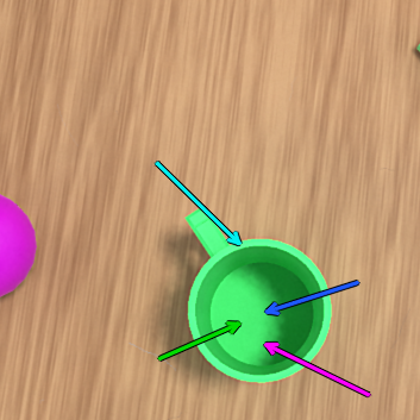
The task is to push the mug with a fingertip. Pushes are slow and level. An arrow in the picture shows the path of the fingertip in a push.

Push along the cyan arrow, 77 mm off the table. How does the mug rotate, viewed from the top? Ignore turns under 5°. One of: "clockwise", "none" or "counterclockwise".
clockwise
